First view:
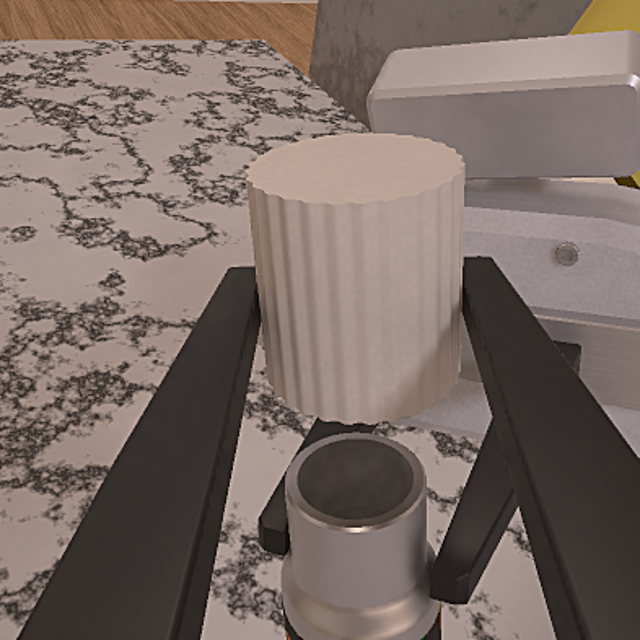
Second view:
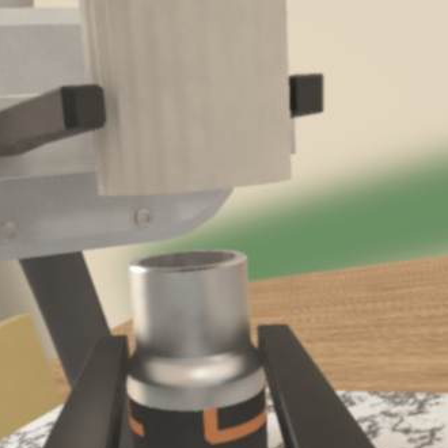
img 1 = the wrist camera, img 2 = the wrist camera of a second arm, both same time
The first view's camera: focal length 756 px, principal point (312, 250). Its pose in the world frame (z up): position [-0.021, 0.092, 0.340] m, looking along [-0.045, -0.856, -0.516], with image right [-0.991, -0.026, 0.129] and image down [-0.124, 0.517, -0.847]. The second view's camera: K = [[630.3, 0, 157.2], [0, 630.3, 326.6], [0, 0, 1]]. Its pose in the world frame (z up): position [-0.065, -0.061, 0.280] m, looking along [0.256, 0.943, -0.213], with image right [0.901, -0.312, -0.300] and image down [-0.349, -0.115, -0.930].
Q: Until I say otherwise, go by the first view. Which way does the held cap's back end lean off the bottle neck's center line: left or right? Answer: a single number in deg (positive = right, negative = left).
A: 0
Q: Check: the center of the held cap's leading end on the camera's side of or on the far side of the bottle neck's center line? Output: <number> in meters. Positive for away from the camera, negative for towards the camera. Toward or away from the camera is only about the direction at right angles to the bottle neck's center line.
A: +0.0086
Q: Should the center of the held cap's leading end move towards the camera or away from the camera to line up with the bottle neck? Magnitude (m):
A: towards, 0.0086 m
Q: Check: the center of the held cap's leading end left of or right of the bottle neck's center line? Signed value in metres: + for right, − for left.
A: +0.0017
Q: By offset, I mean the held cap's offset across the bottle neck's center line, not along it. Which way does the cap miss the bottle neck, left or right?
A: right
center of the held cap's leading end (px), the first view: (362, 364)
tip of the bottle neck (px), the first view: (355, 476)
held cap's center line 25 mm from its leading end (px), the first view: (354, 179)
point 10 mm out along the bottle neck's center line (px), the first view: (351, 410)
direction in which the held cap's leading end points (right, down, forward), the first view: [0.07, 0.91, 0.42]
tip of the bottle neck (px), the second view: (186, 258)
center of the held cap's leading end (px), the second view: (193, 186)
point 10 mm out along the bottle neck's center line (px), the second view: (181, 189)
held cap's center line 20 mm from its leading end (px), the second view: (182, 17)
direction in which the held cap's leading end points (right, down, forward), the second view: [0.08, 0.96, 0.26]
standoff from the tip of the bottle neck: 0.0107 m
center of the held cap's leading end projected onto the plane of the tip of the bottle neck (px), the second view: (199, 268)
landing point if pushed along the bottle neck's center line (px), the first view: (365, 431)
